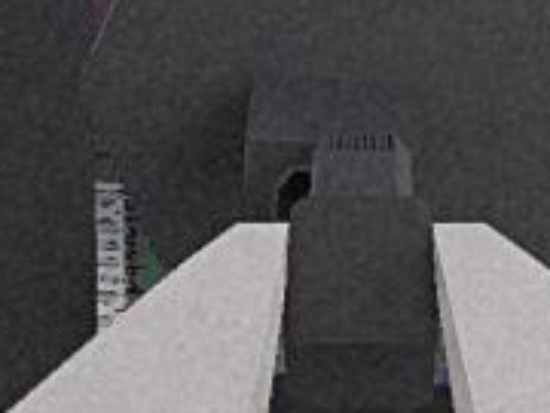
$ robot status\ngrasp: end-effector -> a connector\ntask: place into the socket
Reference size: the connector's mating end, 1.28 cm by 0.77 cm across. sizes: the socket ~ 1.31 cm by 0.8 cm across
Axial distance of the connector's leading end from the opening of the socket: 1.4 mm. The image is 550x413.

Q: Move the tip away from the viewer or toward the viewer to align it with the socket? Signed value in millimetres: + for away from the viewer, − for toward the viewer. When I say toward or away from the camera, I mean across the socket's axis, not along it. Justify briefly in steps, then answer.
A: Tip at (361,156), socket at (325,197)
Gap along the axis ≈ 1.4 mm
Pushed straight in, it lands at (360,151)
Its miss has a component of 46.9 px toward the viewer
Scale that way ≈ 6.31 px/mm
Offset = 46.9 / 6.31 = 7.4 mm
Answer: 7.4
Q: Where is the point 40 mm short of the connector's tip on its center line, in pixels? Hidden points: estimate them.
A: (360,365)
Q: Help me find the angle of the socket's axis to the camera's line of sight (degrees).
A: 32°
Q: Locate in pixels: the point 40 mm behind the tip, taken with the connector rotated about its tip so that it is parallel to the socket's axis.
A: (363,343)
